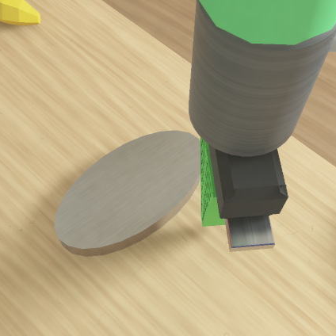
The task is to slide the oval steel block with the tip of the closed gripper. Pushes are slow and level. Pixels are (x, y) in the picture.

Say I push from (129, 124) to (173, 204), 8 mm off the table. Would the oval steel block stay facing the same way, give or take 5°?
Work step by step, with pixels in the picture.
In the picture, it goes mostly down.
The center of mass is at (133, 190).
The push's line passes right of the center of mass.
Pushing down, right of the center of mass, turns it clockwise.
Answer: No
